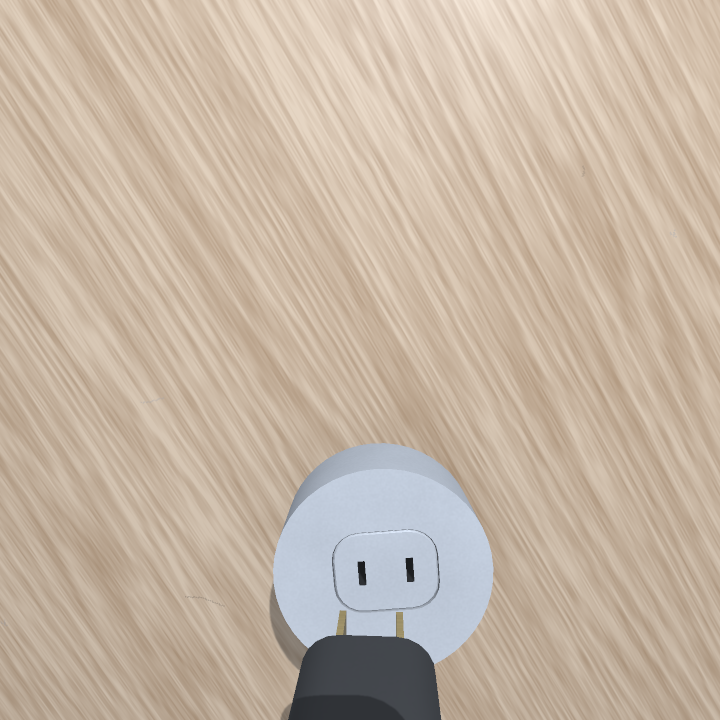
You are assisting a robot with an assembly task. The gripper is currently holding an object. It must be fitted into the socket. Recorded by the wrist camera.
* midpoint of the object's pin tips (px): (371, 623)
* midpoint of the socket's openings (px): (385, 571)
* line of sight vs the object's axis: 35°
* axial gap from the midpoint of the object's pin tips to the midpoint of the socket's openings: 19 mm
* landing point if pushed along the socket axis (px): (370, 577)
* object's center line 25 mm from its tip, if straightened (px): (373, 716)
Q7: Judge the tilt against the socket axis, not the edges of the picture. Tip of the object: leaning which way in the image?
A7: Right
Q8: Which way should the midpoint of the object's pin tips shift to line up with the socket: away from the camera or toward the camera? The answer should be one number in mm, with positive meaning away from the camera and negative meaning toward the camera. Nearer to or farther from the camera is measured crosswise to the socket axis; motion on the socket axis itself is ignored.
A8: -1
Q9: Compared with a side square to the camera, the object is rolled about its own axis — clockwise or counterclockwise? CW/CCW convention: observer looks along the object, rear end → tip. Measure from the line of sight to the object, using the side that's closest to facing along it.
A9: counterclockwise
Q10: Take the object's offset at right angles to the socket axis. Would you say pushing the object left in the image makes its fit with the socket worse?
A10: Yes
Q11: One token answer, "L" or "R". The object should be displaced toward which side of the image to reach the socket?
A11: R
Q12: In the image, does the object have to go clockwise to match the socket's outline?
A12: No.
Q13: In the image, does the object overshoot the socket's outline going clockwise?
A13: Yes.
